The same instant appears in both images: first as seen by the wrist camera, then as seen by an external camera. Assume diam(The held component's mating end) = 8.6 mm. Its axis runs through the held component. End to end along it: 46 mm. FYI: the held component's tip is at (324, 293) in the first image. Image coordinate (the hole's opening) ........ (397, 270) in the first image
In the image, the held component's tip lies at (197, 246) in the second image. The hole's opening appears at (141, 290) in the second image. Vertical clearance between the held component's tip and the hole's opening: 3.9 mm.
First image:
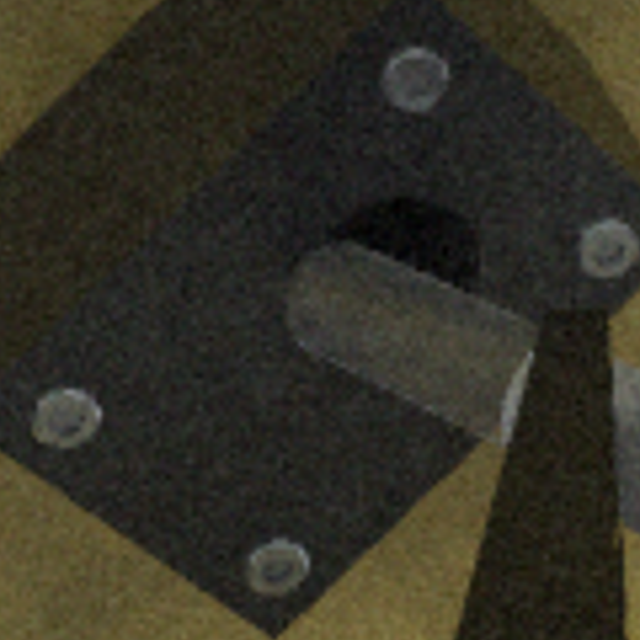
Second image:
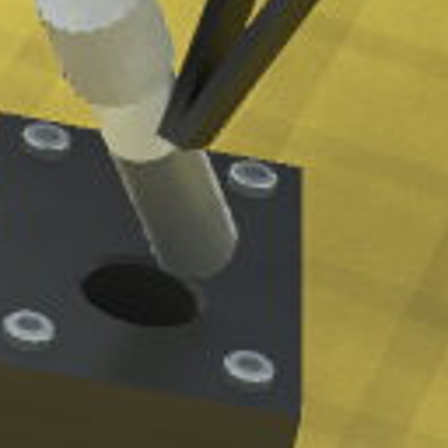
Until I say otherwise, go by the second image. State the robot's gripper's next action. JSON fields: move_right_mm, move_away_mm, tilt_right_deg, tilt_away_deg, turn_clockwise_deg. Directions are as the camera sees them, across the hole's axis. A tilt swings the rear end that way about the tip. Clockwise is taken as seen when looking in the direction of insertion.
{"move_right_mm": -4.4, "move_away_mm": -4.3, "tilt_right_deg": 20, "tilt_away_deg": 29, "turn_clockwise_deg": 0}
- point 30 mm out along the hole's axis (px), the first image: (471, 482)
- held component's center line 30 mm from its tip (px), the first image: (626, 435)
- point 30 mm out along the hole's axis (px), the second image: (201, 37)
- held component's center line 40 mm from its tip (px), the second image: (104, 22)
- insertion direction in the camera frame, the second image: [-0.17, 0.83, 0.53]
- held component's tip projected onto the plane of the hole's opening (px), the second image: (189, 278)
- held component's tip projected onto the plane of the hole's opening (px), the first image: (317, 269)
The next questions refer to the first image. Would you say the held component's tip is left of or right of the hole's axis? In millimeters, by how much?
left, 5.8 mm
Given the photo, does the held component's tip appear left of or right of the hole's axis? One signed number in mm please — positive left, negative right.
5.8
